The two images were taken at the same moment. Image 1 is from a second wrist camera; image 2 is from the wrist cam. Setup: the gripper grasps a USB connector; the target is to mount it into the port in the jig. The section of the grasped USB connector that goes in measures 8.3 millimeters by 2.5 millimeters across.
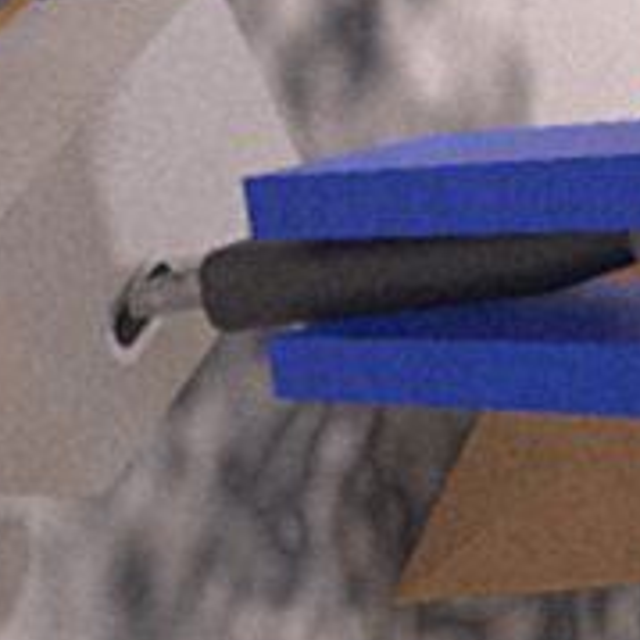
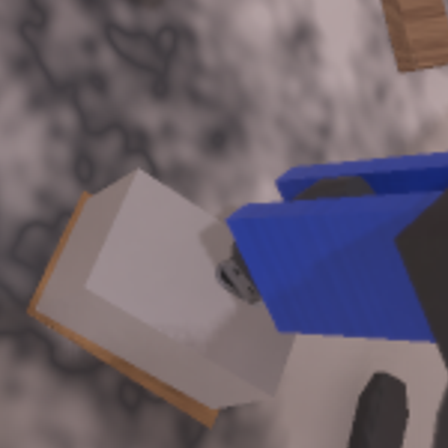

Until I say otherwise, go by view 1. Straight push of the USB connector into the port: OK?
No. Tilt the USB connector's rear end 4° toward the bottom of the picture and 7° nearer to the camera, pivoting on its tip. Roll it 27° anticlockwise, as seen from its rear end. Move the USB connector 0.07 cm toward the bottom of the picture. Then push it straight in.
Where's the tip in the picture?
[154, 294]
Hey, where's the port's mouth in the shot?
[143, 304]
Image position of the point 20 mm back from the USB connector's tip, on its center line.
[403, 261]
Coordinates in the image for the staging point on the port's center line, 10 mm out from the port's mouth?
[255, 297]
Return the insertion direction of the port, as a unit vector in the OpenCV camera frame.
[-0.82, 0.05, 0.57]
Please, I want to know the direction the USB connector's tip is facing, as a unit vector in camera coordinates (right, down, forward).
[-0.88, 0.12, 0.47]
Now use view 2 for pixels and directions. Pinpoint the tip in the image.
[240, 282]
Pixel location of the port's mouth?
[242, 284]
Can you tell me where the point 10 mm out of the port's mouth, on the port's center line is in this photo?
[277, 271]
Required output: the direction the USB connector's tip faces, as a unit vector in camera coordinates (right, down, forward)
[-0.44, 0.29, 0.85]
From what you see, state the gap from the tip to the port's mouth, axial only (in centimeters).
0.07
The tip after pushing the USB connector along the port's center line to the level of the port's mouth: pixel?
[237, 283]
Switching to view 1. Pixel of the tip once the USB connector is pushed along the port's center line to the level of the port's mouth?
[147, 295]
